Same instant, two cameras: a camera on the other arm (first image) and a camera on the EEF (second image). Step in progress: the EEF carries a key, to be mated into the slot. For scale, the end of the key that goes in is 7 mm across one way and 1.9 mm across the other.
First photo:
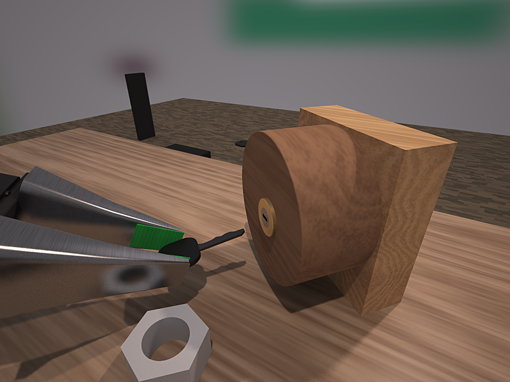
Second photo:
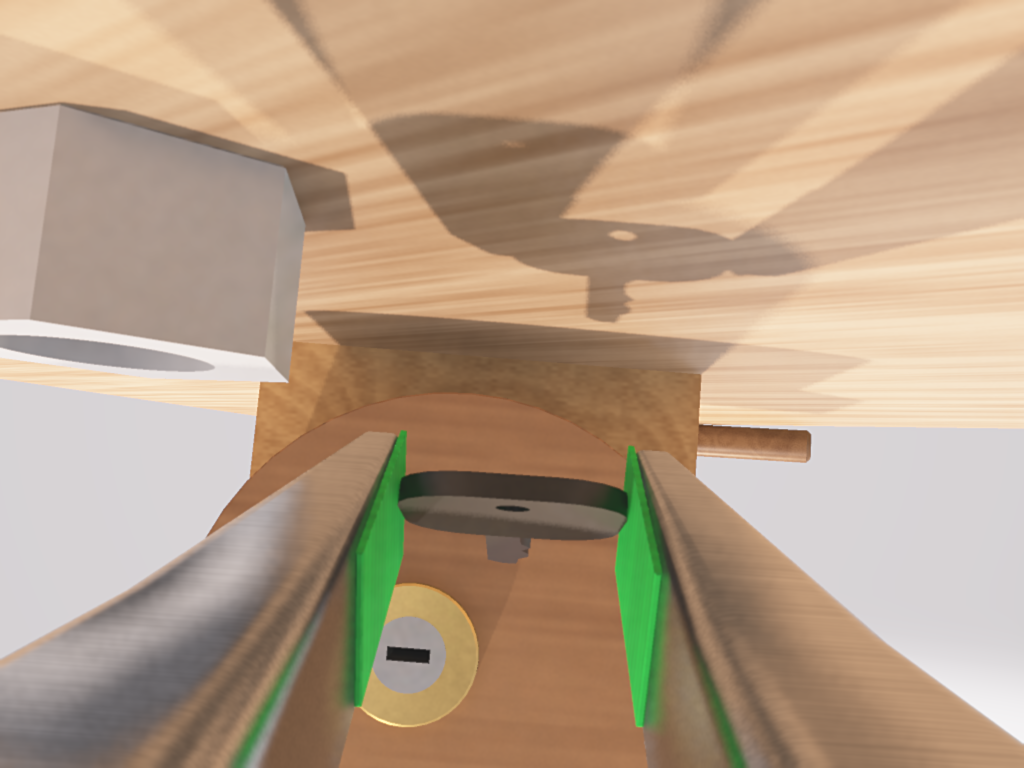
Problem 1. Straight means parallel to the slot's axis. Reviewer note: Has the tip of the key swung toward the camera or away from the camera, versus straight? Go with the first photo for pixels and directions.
The tip has swung 6° toward the camera.
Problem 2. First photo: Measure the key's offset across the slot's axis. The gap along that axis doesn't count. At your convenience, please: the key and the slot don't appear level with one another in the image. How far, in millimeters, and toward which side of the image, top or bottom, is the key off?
Toward the bottom, 5.2 mm
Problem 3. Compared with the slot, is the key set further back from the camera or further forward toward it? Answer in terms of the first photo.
Further back
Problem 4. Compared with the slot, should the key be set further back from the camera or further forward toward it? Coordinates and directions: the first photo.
Further forward
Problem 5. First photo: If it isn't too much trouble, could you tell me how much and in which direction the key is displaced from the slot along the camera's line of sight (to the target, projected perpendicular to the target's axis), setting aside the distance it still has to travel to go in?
23.8 mm away from the camera
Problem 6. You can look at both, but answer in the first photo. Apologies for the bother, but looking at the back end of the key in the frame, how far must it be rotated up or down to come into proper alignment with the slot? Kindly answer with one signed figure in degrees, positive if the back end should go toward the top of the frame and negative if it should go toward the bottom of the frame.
+9°
